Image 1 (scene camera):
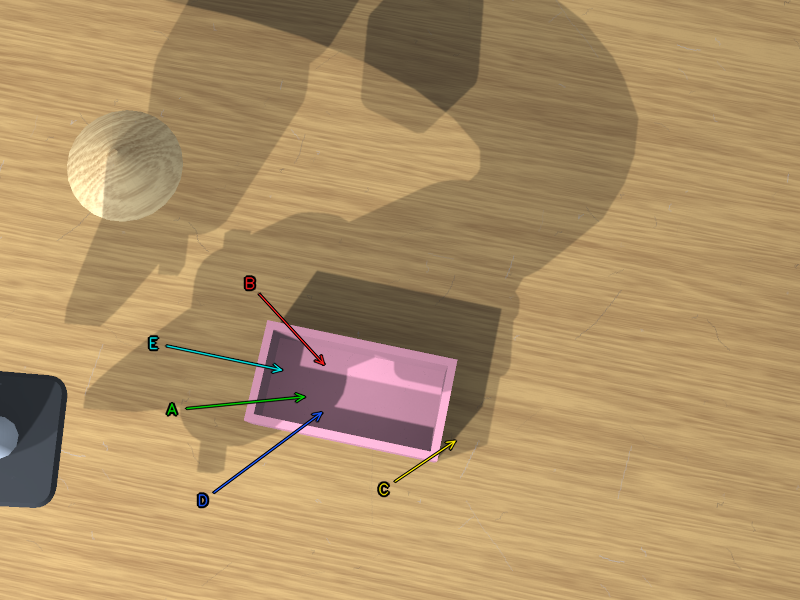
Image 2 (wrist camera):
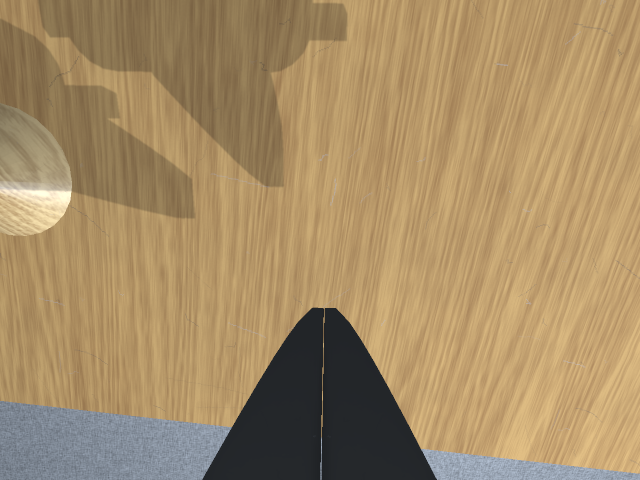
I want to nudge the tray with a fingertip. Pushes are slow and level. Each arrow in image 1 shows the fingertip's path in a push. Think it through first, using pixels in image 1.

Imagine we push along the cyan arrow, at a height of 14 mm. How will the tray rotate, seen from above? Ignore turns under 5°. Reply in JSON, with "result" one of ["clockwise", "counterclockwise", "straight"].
Center of mass: (352, 393)
Path: (166, 345) to (281, 369)
Looking along the push, its line passes 4 mm left of the center of mass.
That leaves almost no lever to turn it.
Answer: {"result": "straight"}
